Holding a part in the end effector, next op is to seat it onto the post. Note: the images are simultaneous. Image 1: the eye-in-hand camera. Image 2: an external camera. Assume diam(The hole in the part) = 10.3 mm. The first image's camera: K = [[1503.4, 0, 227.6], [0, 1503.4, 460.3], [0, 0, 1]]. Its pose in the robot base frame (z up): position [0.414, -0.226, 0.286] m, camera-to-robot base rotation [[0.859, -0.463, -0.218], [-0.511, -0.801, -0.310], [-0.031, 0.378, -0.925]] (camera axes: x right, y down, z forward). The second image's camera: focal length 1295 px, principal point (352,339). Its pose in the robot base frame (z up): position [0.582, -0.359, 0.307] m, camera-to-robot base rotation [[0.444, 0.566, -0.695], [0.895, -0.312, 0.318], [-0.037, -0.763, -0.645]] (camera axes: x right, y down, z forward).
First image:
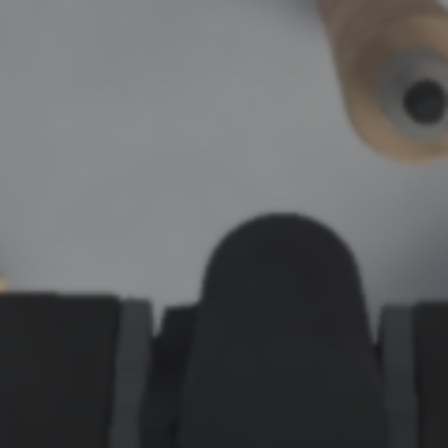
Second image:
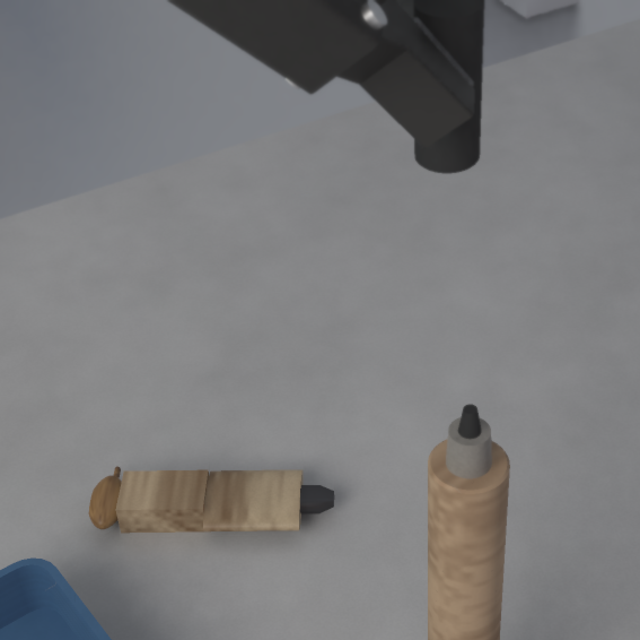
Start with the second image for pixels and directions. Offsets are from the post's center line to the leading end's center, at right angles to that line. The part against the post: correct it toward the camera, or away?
toward the camera
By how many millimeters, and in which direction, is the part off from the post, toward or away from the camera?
16.0 mm away from the camera
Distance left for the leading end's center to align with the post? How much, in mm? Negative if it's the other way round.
-5.6
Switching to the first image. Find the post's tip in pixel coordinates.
(431,111)
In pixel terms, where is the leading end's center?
(281,290)
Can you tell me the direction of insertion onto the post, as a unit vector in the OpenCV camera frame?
[0.03, -0.38, 0.93]
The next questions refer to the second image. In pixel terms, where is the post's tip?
(470,409)
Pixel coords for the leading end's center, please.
(447,156)
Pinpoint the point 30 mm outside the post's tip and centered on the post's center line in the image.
(473,294)
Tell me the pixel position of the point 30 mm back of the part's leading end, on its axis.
(448,10)
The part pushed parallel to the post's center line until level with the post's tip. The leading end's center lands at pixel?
(444,357)
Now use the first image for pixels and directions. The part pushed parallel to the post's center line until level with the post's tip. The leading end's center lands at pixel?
(280,162)
